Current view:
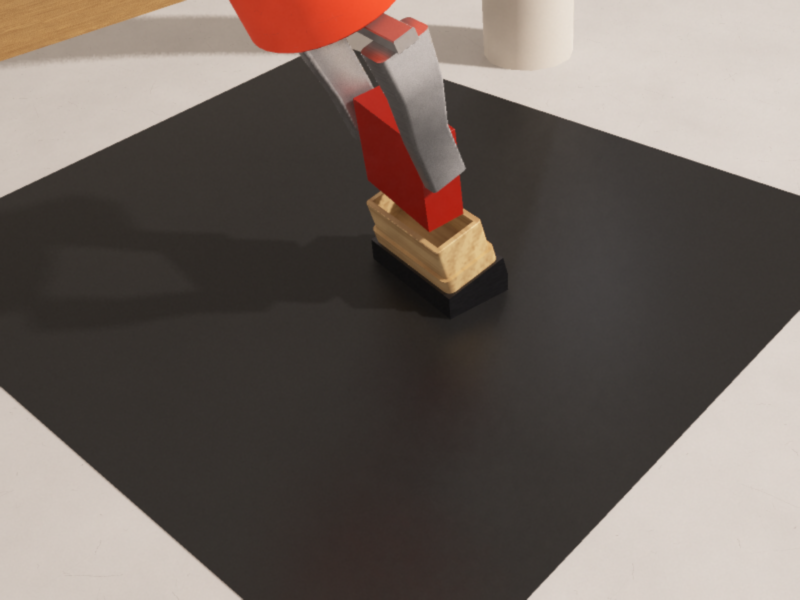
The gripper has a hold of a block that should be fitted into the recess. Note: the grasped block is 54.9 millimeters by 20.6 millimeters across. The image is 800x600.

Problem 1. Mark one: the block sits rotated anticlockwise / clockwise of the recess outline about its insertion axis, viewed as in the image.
clockwise
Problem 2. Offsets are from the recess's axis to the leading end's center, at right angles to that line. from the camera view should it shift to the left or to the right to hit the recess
to the right
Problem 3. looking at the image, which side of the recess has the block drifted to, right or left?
left
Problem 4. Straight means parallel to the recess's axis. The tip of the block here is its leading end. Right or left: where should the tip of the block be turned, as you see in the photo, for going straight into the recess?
right
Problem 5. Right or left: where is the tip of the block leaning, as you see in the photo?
left
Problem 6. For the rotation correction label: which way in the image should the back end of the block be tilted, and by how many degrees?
Left, 9.2°
